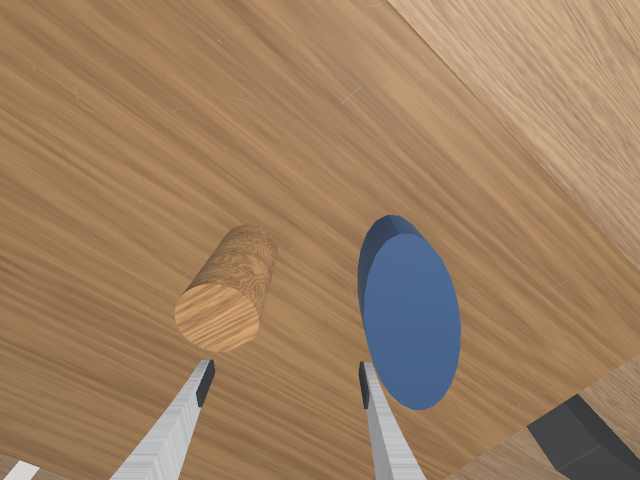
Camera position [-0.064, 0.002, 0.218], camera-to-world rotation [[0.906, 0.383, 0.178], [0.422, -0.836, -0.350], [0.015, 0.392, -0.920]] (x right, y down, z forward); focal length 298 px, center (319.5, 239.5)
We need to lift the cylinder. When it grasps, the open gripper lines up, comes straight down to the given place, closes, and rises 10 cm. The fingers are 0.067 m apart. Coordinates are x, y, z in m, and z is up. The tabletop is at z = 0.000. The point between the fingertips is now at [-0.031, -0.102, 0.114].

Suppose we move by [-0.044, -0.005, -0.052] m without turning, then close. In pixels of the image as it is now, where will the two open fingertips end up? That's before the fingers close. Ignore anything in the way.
[168, 280] and [279, 283]

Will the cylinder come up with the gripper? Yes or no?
Yes
